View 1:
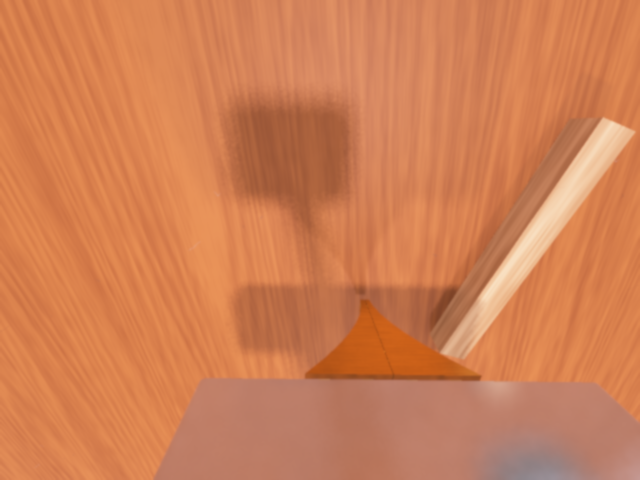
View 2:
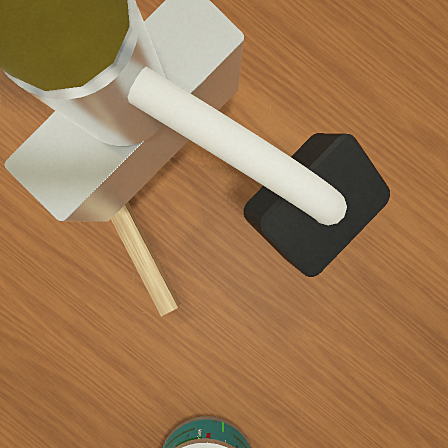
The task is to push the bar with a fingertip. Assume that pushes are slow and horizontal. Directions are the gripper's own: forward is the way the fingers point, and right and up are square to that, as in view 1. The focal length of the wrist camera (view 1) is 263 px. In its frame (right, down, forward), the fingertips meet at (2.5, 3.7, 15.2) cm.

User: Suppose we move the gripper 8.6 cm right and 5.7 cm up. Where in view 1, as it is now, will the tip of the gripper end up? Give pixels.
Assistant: (545, 212)

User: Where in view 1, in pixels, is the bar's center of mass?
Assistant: (509, 255)

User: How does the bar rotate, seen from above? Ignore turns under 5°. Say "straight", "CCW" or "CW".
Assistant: CW
